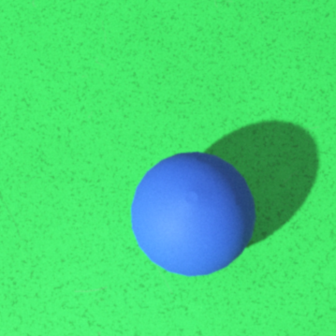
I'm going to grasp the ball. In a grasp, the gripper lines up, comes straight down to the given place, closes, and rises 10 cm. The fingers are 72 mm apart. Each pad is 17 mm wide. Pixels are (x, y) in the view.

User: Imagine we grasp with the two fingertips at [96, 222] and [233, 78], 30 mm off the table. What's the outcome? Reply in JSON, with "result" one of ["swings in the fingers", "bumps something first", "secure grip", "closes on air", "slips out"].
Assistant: {"result": "slips out"}
